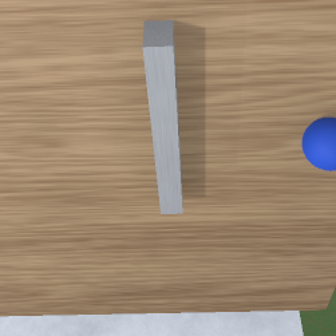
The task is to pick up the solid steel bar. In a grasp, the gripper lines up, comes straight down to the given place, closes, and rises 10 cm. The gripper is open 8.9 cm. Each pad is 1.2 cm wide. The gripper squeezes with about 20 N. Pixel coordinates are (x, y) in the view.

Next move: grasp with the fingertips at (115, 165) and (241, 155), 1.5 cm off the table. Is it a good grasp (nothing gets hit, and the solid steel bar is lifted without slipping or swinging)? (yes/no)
yes
